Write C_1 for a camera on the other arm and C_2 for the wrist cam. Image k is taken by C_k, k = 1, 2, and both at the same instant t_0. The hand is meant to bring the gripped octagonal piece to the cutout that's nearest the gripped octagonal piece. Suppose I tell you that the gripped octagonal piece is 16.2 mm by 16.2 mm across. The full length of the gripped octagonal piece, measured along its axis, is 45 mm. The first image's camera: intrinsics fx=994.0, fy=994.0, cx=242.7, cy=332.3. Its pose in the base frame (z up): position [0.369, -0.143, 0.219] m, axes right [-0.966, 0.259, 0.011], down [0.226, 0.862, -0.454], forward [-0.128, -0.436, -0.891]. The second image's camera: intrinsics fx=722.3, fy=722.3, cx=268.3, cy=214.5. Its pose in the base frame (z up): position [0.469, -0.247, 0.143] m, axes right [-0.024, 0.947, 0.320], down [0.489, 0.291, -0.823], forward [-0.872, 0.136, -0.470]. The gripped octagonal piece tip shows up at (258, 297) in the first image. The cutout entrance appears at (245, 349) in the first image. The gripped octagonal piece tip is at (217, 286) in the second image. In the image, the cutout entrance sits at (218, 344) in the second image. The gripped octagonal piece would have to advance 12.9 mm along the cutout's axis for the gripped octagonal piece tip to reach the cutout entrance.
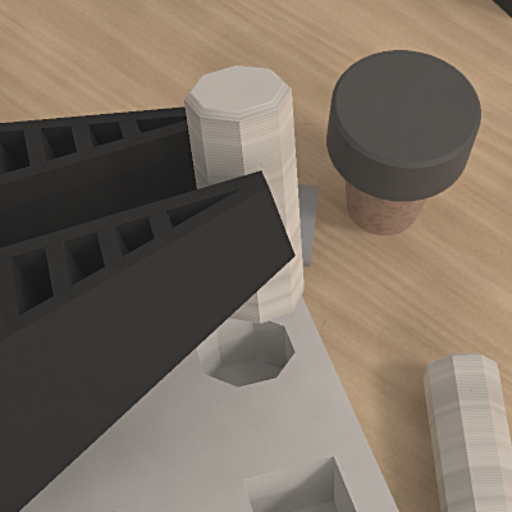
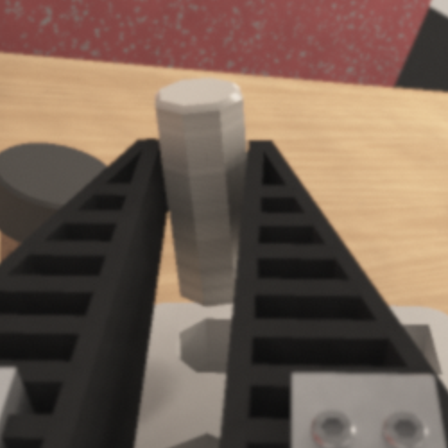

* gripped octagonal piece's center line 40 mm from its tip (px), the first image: (239, 113)
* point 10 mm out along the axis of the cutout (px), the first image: (241, 313)
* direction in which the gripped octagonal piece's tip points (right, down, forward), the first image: [0.09, 0.74, 0.67]
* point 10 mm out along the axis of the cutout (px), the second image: (217, 308)
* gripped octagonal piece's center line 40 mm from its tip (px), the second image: (199, 114)
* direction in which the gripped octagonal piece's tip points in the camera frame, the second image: [0.05, 0.87, 0.49]
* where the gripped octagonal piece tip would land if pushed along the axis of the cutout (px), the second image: (219, 333)
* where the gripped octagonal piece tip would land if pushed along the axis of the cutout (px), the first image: (262, 344)

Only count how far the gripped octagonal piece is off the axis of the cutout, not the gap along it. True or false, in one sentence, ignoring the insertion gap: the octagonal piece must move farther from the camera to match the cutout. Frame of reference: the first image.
False, it must not move farther from the camera.

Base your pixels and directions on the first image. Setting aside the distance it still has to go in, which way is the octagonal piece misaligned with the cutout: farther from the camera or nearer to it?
Farther

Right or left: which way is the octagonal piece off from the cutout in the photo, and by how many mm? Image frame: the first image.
Right, 4 mm

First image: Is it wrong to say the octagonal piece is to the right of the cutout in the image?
No

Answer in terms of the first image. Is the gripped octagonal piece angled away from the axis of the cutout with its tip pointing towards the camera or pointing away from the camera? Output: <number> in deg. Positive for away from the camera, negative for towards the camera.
-2.7

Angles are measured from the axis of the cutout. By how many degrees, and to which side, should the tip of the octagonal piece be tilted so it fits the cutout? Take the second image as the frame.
2.8° to the left
